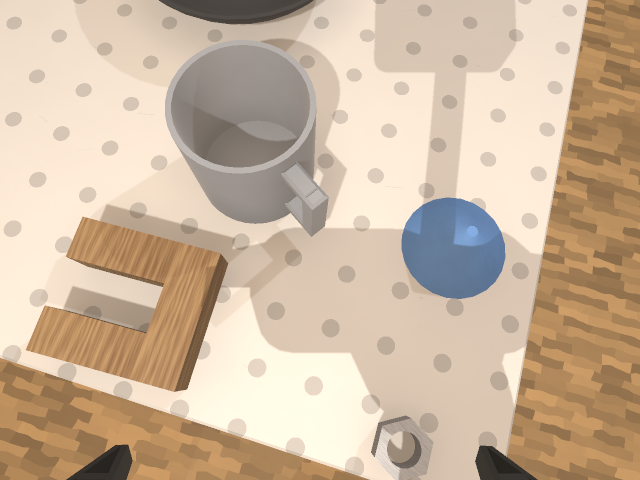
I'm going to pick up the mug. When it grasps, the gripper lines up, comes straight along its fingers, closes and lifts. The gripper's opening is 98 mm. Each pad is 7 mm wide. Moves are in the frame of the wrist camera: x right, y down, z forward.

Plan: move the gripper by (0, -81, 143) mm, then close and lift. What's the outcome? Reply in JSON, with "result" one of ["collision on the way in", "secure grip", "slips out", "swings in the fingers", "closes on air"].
{"result": "secure grip"}
